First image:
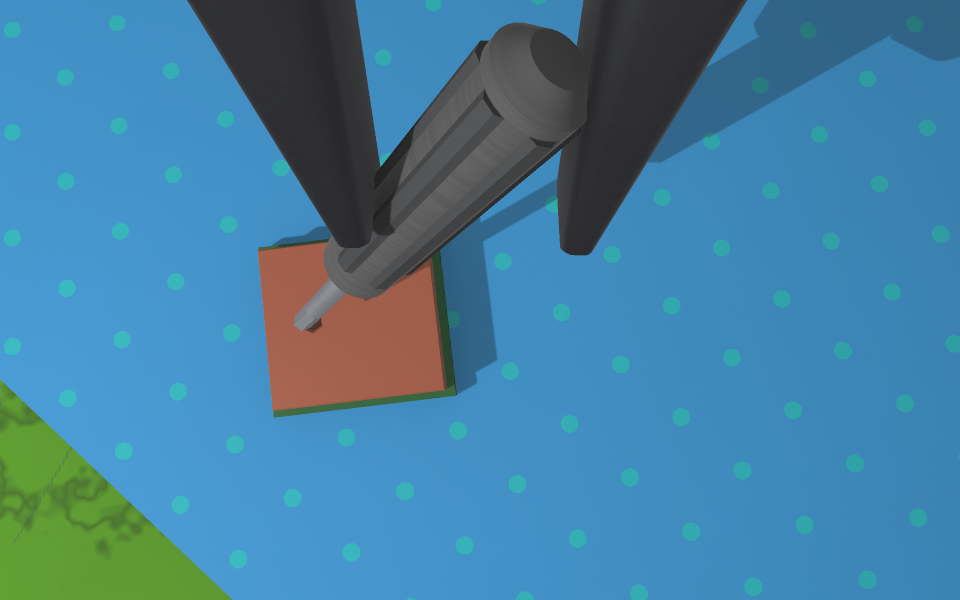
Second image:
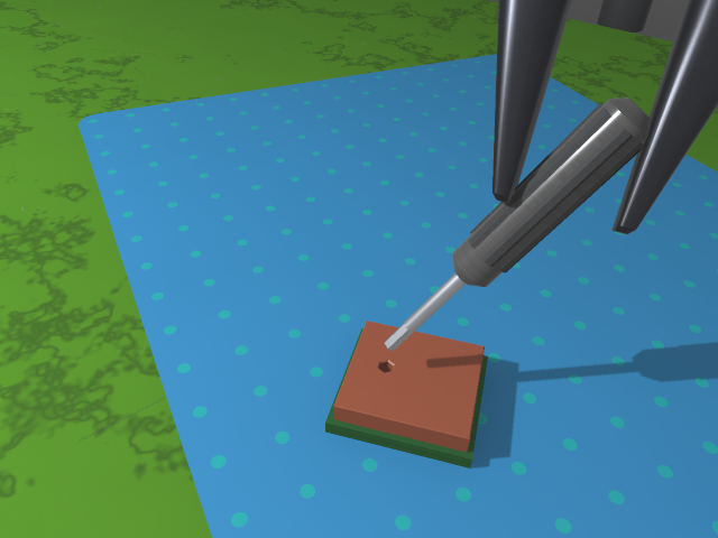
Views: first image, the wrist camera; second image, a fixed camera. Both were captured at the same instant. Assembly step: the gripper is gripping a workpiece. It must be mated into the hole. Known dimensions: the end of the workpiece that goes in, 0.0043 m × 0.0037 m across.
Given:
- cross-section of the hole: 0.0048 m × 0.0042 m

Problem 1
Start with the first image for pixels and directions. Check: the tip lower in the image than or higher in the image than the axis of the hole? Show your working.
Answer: Tip at [302, 322], hole at [312, 321]
Gap along the axis ≈ 10.3 mm
Pushed straight in, it lands at [314, 324]
Its miss has a component of 2.7 px down in the image
Scale that way ≈ 4.2 px/mm
Offset = 2.7 / 4.2 = 0.6 mm
Final answer: lower
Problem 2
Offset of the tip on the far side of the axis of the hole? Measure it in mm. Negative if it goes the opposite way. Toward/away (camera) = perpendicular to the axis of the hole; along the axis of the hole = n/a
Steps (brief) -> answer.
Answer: The first image: tip at [302, 322], hole at [312, 321]
The second image: tip at [389, 345], hole at [386, 366]
Let g be the gap along the axis, d the offset away from the first image's camera, and s the offset downward in the first image
s ≈ 0.6 mm
In the first image it looks 2.1 mm out along the axis: 0.26 g + 0.96 d - 0.01 s = 2.1
In the second image it looks 6.3 mm out along the axis: 0.67 g + 0.33 d - 0.67 s = 6.3
Solving: g = 10.3 mm, d = -0.6 mm
Final answer: -0.6
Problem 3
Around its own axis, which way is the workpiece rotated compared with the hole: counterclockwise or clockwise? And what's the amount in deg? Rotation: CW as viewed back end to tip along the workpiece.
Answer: 9° clockwise
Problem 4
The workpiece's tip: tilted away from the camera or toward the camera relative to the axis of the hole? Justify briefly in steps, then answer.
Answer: Tip at [302, 322]
50 mm back along its center line: [389, 233]
If it were straight, that would be at [206, 305]
The difference has a component of 147.2 px toward the camera
At about 6.48 px/mm, that's 147.2 / 6.48 = 22.7 mm
Its back end leans asin(22.7 / 50) = 27° that way, so its tip points away from the camera
Final answer: away
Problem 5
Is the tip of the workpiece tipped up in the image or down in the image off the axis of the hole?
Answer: down
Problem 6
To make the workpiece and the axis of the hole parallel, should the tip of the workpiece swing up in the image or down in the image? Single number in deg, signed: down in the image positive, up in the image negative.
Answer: -19
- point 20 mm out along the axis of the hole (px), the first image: [286, 316]
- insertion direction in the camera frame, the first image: [0.01, 0.08, 1.00]
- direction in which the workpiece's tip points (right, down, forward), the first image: [-0.50, 0.31, 0.81]
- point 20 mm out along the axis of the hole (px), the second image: [390, 321]
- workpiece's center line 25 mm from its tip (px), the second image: [442, 295]
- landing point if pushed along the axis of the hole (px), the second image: [387, 368]
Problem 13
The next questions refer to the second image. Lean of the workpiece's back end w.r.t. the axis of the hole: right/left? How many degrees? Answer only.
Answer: 34° right
